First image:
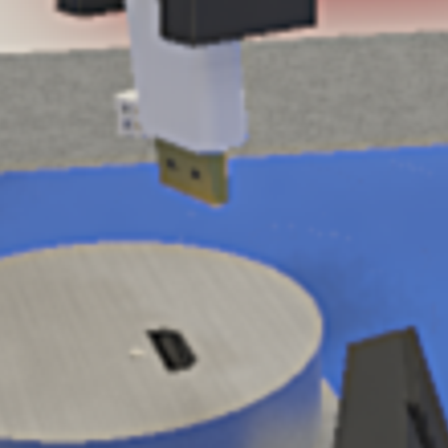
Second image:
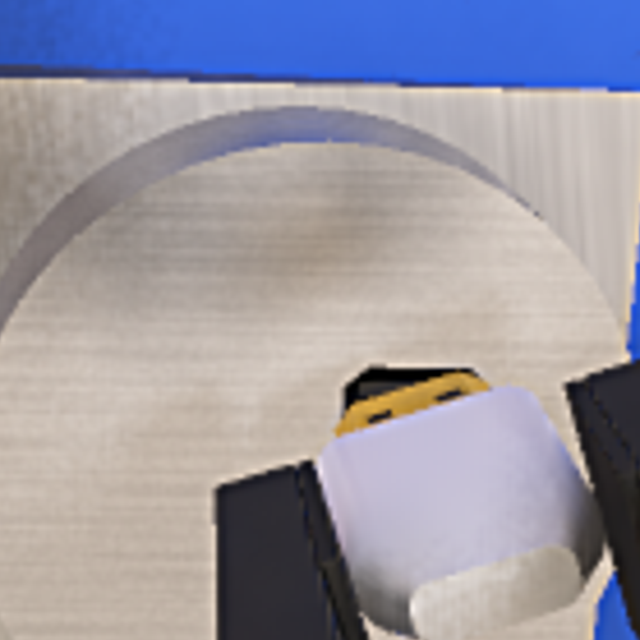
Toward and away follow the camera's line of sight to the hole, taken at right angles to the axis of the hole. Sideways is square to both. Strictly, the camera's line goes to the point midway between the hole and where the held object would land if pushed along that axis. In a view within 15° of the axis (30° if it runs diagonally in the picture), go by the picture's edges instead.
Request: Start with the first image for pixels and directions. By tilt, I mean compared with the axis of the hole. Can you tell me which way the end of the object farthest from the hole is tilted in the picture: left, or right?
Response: Left

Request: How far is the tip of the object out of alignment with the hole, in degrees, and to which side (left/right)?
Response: 4 degrees, right

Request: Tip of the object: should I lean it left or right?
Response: Left.

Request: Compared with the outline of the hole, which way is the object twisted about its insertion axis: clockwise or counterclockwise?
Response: It's twisted counterclockwise.

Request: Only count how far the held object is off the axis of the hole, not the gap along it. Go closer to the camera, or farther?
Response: Closer.

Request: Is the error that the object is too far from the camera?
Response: Yes

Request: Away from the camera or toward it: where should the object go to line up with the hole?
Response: Toward it

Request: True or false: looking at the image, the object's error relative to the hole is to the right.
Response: True

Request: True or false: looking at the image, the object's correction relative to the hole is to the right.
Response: False

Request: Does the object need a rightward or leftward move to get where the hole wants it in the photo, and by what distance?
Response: Leftward, 4.8 mm
